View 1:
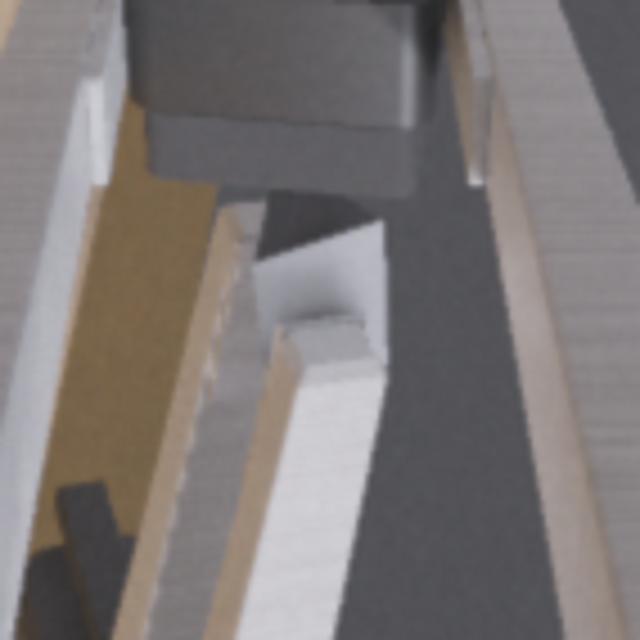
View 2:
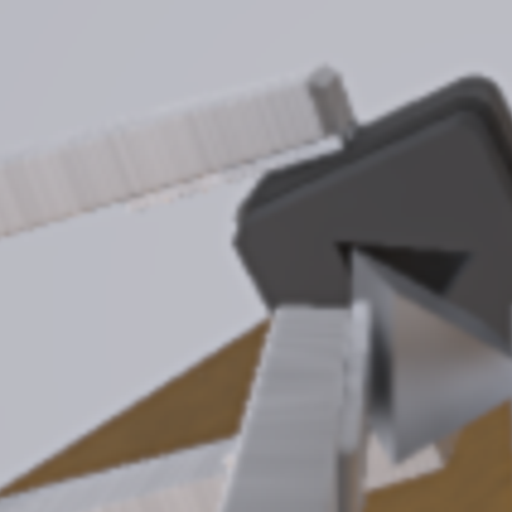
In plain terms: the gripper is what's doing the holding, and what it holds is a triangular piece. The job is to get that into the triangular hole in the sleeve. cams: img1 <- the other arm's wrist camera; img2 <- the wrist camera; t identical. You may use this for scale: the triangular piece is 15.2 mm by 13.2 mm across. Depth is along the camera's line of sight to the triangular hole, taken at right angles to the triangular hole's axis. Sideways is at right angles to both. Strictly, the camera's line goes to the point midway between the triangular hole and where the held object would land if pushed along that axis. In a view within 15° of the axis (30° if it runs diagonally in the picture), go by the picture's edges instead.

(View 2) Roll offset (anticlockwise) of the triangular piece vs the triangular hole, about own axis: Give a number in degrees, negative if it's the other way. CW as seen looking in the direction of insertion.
-27
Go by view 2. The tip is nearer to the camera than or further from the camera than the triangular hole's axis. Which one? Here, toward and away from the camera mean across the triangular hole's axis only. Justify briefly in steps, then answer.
View 2: tip at (394, 321), triangular hole at (403, 287)
View 1: tip at (304, 211), triangular hole at (298, 103)
Let g be the gap along the axis, d the offset away from view 2's camera, and s the offset to the right in view 2
s ≈ 0.4 mm
In view 2 it looks 3.5 mm out along the axis: 0.3 g + 0.95 d = 3.5
In view 1 it looks 11.9 mm out along the axis: 0.82 g + 0.35 d - 0.45 s = 11.9
Solving: g = 15.2 mm, d = -1.1 mm
So: nearer
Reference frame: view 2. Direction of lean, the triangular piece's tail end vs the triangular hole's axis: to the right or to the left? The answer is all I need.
right
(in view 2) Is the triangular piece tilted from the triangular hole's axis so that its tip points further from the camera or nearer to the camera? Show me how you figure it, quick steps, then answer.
Tip at (394, 321)
20 mm back along its center line: (426, 358)
If it were straight, that would be at (371, 387)
The difference has a component of 42.9 px nearer to the camera
At about 10.36 px/mm, that's 42.9 / 10.36 = 4.1 mm
Its tail end leans asin(4.1 / 20) = 12° that way, so its tip points further from the camera
So: further
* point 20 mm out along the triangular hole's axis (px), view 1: (299, 252)
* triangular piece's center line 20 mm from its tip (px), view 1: (312, 311)
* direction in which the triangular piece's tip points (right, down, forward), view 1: [-0.05, -0.71, -0.71]
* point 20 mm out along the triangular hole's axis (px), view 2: (382, 344)
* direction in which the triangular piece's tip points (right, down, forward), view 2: [-0.21, -0.17, 0.96]
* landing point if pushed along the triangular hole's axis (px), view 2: (409, 280)
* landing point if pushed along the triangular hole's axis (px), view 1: (304, 98)
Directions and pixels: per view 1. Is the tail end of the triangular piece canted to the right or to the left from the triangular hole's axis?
right
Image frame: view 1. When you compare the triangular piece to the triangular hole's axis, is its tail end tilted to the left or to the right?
right
